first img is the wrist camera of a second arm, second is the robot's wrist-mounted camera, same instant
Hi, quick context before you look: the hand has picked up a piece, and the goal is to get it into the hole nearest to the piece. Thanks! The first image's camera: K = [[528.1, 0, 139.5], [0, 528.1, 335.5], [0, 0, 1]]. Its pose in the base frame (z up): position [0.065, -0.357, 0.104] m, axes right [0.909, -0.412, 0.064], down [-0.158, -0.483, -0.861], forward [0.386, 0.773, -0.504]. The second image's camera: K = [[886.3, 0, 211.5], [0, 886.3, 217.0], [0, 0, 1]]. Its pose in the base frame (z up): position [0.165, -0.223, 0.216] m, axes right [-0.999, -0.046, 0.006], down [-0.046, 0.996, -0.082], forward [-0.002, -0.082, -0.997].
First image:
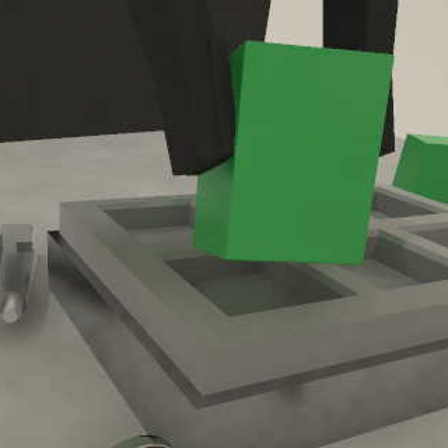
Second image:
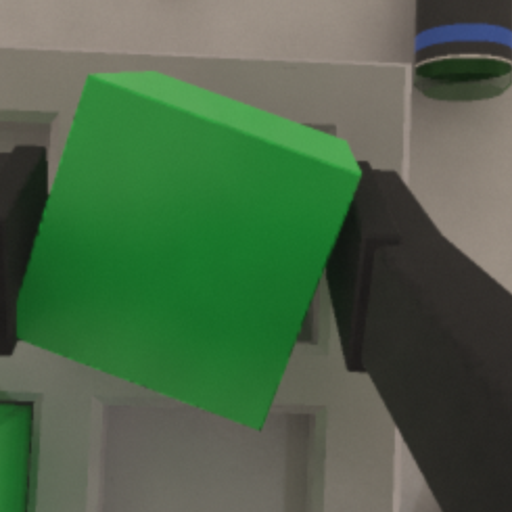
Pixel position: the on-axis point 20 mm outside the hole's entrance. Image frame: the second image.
[218, 226]
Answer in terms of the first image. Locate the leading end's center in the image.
[269, 254]
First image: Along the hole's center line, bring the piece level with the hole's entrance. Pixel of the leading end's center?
[263, 280]
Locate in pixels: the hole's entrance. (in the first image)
[251, 273]
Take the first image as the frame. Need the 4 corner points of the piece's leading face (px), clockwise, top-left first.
[192, 246], [302, 250], [362, 265], [225, 260]
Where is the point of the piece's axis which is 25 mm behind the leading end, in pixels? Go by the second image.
[200, 223]
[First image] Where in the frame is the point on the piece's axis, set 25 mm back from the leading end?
[278, 167]
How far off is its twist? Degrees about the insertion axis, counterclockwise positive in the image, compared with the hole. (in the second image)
-17.6
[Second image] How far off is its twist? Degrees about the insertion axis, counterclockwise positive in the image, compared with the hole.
-17.6
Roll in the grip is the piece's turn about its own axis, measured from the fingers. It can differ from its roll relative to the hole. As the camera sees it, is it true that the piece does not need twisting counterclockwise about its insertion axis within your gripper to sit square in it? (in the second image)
No
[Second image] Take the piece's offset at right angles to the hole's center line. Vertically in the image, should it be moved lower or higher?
Lower
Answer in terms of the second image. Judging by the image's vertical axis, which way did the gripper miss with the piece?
Up
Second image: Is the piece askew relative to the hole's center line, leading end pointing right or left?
Right
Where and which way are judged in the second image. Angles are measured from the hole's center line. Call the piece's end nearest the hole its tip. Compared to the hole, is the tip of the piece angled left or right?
Right.
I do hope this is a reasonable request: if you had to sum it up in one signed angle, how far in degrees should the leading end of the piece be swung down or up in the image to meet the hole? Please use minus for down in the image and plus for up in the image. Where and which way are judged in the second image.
-14.4°
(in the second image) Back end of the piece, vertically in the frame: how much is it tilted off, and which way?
14.4°, down
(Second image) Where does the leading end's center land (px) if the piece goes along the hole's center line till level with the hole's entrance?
[215, 204]
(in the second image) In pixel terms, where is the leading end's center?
[216, 200]
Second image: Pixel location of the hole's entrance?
[217, 233]
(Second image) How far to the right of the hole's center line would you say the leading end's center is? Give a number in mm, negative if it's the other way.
-0.3
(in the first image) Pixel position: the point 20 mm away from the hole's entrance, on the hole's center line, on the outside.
[262, 210]
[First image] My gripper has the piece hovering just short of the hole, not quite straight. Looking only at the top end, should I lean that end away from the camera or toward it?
Toward the camera.
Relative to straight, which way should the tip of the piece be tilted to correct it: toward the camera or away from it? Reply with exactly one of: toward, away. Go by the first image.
away
